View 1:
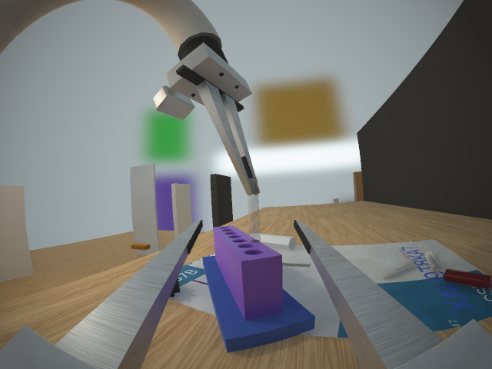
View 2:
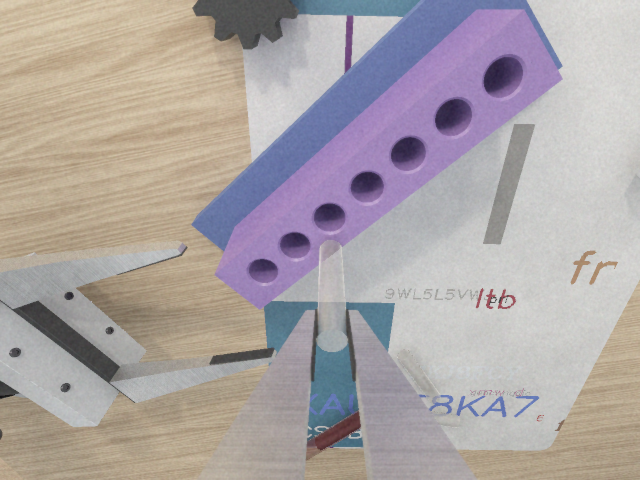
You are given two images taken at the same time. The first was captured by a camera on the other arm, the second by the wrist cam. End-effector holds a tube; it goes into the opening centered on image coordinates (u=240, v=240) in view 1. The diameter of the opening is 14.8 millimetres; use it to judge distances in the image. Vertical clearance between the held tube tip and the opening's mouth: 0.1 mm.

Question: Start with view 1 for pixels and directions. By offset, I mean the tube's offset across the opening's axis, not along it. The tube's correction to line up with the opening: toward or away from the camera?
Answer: Away
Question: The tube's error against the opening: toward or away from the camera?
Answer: Toward
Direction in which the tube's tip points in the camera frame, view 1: [0.06, 1.00, -0.05]
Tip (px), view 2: (330, 248)
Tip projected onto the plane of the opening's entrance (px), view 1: (255, 241)
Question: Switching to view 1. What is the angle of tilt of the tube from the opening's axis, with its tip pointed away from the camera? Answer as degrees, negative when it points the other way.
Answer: 0
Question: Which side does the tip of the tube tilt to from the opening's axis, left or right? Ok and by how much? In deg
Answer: 0°
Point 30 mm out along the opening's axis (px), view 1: (238, 211)
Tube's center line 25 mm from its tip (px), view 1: (253, 215)
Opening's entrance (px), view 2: (329, 218)
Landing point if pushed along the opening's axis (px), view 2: (330, 248)
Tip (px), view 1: (255, 241)
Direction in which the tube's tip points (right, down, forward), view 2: [0.00, -0.51, 0.86]
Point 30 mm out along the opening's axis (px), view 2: (330, 254)
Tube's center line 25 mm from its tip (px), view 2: (331, 279)
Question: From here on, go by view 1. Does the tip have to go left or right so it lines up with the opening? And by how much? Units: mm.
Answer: 14.5 mm left
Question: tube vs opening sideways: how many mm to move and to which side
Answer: 14.5 mm, left
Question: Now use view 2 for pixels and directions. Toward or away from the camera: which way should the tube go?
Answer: Toward the camera
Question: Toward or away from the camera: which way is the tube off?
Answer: Away from the camera
